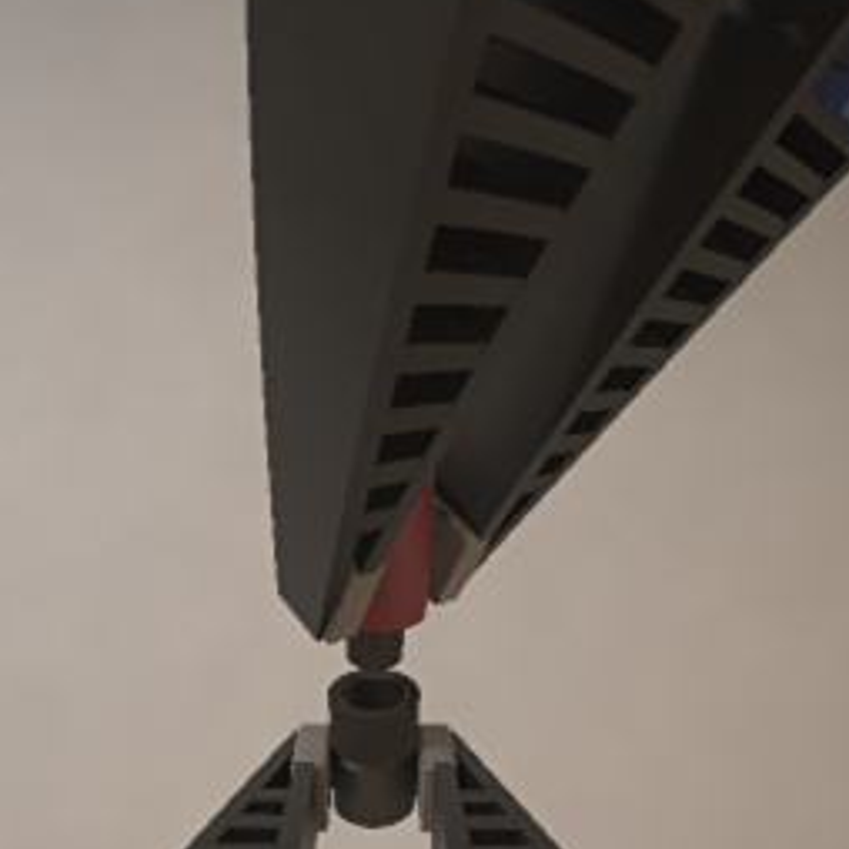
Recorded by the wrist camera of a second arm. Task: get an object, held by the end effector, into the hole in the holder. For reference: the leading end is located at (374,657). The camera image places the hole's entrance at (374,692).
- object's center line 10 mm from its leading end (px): (375,603)
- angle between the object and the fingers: 24.8°
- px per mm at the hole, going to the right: 5.7
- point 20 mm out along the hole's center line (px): (374,588)

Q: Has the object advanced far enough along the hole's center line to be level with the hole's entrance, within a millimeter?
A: no
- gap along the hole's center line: 7 mm
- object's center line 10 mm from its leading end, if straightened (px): (374,604)
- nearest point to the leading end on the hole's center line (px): (374,657)

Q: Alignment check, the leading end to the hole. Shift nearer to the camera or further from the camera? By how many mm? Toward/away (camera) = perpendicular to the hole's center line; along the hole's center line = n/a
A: 0 mm
